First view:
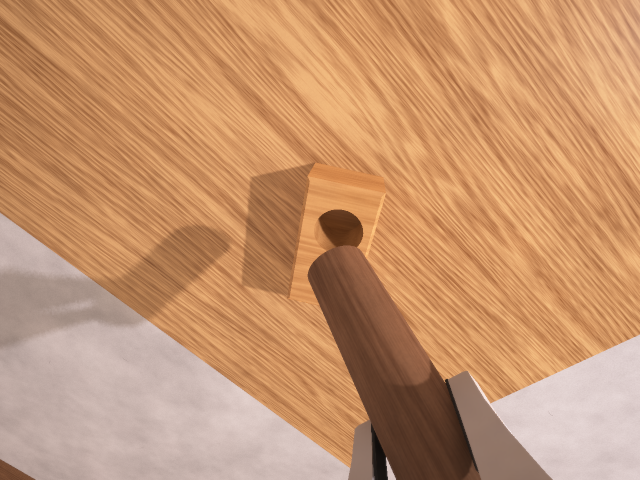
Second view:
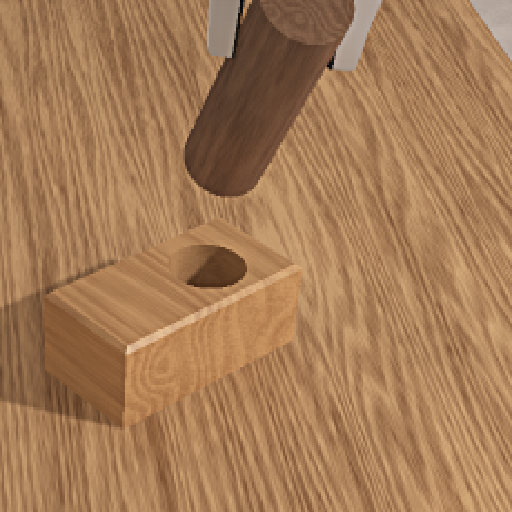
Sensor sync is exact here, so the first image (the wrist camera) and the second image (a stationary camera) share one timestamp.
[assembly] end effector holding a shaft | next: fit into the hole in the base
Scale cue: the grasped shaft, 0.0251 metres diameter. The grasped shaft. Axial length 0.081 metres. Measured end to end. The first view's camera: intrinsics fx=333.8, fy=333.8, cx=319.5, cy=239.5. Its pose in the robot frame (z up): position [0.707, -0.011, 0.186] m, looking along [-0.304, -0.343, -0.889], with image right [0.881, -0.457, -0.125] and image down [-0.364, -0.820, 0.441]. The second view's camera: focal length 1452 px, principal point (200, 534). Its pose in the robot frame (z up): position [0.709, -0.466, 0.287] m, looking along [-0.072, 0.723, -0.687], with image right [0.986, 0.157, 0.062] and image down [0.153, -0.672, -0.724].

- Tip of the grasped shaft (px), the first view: (336, 268)
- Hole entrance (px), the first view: (338, 232)
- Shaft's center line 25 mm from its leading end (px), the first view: (362, 317)
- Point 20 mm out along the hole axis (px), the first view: (335, 250)
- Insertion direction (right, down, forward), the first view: [0.12, -0.44, 0.89]
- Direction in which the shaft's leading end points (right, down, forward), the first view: [-0.35, -0.66, 0.67]
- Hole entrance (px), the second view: (207, 266)
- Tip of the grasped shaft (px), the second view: (223, 159)
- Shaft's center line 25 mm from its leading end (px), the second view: (246, 116)
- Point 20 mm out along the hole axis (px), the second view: (211, 211)
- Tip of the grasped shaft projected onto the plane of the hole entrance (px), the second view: (215, 266)
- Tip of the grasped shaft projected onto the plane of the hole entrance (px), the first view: (342, 229)
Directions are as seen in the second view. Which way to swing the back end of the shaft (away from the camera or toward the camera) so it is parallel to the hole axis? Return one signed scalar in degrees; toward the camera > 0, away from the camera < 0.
-31
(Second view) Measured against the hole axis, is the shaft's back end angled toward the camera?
Yes
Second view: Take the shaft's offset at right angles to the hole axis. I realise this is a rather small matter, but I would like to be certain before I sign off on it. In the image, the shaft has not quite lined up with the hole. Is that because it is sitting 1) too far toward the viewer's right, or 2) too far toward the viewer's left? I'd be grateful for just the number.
1
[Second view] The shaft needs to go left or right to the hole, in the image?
Left
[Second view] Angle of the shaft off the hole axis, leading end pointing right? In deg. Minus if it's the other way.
-13
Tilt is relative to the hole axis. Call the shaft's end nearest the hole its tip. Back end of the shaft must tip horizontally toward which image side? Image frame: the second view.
Left
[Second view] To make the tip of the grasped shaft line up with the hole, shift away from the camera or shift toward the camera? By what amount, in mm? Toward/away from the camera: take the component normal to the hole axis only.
0 mm
